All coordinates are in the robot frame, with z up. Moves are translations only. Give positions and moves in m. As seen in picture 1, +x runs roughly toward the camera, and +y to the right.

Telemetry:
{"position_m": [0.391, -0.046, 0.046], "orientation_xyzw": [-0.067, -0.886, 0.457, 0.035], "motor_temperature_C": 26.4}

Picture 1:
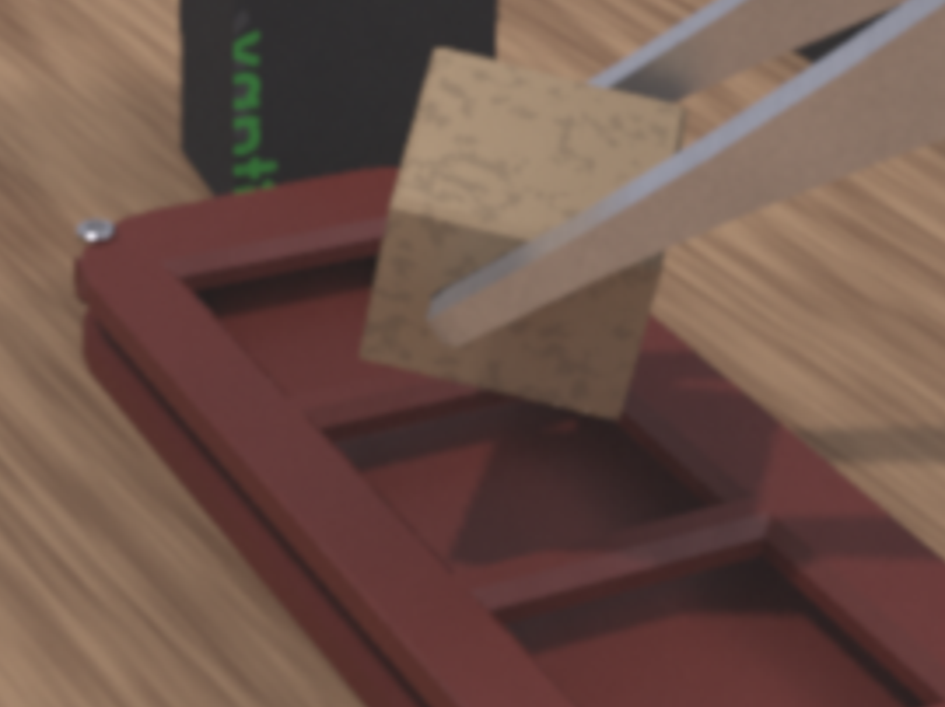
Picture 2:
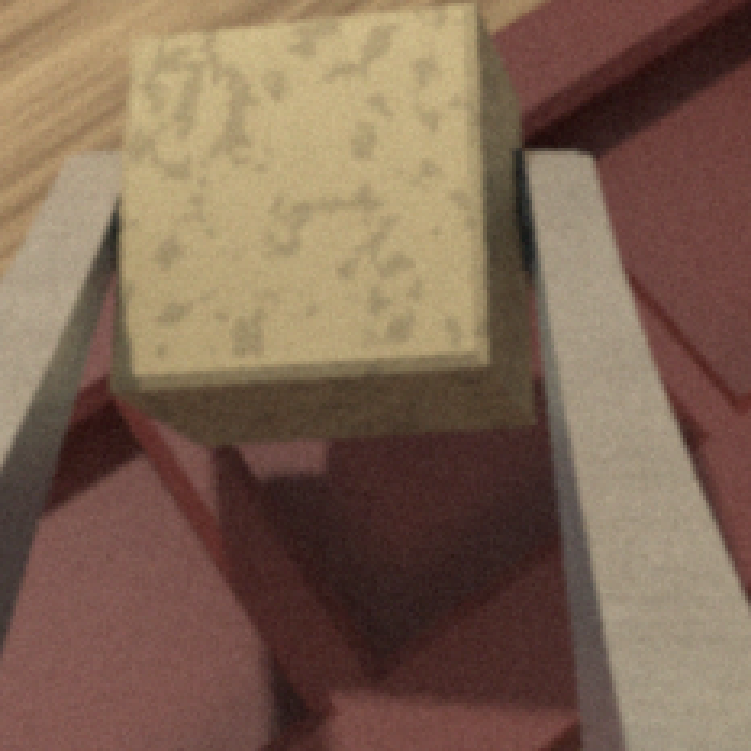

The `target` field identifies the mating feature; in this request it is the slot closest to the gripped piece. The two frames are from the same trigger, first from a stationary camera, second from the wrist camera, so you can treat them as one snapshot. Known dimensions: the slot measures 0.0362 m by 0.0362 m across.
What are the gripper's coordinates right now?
[0.391, -0.046, 0.046]
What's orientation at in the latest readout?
[-0.067, -0.886, 0.457, 0.035]
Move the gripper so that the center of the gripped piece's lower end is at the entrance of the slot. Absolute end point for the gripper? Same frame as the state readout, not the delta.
[0.386, -0.043, 0.024]
